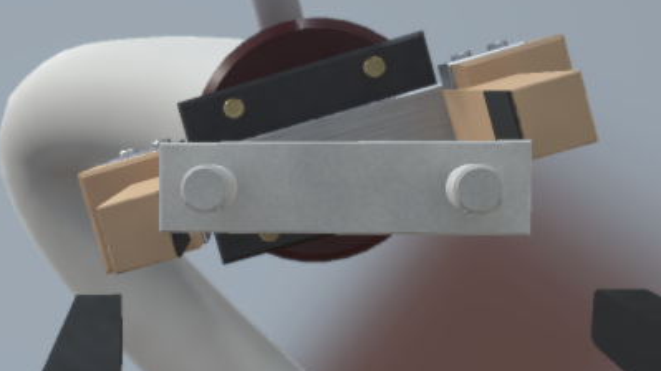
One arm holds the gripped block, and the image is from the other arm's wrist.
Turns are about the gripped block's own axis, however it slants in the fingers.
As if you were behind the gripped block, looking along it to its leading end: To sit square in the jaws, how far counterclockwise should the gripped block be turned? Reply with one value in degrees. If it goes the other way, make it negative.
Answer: -16
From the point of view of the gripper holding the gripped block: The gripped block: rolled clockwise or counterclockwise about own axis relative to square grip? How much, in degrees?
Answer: counterclockwise, 16 degrees
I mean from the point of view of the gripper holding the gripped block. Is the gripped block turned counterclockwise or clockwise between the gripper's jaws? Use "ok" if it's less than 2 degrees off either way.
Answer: counterclockwise
